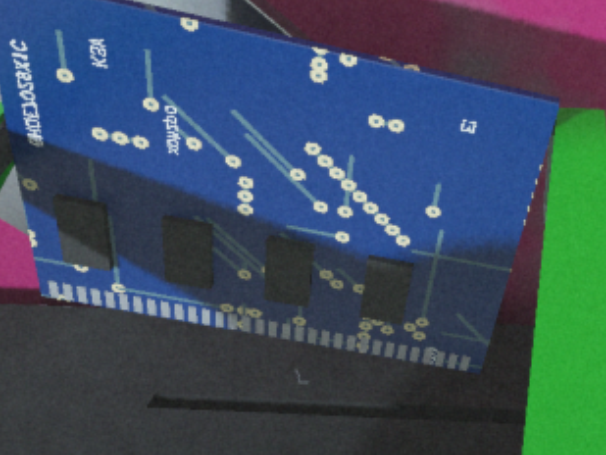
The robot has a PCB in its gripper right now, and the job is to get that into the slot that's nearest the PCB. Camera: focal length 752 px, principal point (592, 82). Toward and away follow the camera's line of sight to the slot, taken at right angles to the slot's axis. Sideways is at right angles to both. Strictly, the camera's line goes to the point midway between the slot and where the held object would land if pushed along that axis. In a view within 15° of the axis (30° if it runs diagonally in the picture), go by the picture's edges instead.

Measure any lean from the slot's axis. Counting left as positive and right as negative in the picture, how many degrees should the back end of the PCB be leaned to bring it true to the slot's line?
12°

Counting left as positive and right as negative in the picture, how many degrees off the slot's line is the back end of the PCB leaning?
-12°

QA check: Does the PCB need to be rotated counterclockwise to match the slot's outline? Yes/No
No

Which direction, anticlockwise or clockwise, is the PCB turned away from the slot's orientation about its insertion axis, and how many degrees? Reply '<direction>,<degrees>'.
anticlockwise,2

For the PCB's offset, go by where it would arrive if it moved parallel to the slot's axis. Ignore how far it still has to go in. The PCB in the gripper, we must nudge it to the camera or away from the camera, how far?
To the camera, 4.5 mm.

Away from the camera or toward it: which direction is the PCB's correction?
Toward the camera.

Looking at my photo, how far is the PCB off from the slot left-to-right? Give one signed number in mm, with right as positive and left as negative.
-7.1 mm

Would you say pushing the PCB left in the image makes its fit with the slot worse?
Yes

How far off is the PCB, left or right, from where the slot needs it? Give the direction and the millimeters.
7.1 mm left

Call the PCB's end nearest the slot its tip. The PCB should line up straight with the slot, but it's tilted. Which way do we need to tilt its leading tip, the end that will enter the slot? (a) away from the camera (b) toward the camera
b

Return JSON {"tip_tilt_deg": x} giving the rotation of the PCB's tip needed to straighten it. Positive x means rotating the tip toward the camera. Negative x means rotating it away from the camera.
{"tip_tilt_deg": 8}
